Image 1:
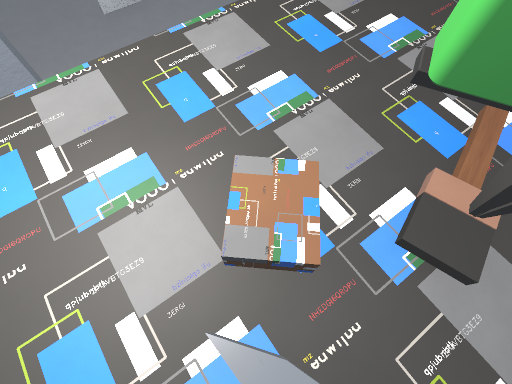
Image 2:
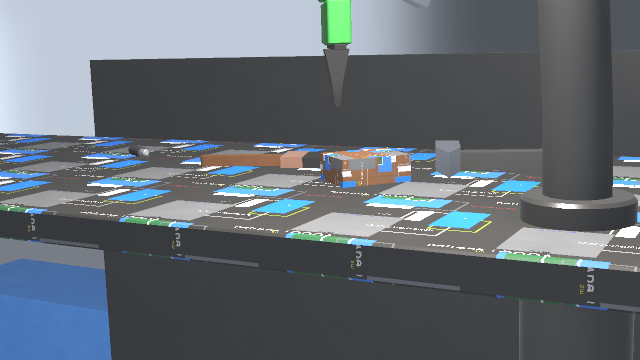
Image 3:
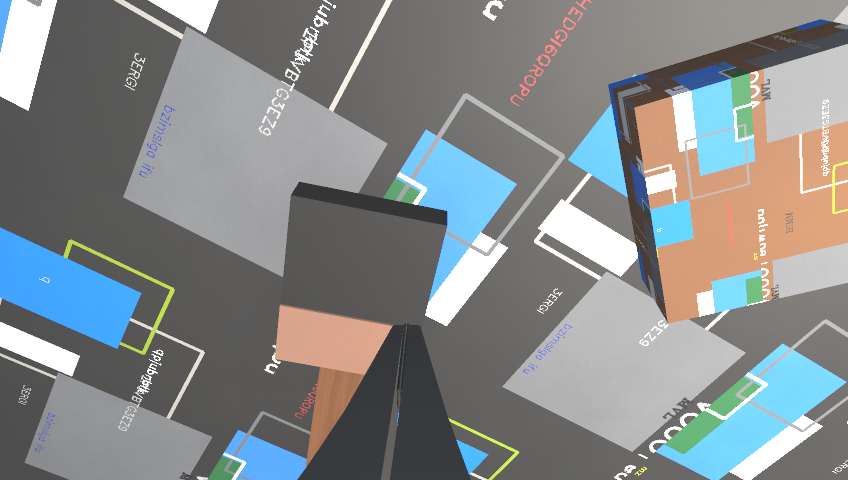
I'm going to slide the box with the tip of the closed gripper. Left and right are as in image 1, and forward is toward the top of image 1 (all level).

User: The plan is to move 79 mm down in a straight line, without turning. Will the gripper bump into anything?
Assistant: Yes
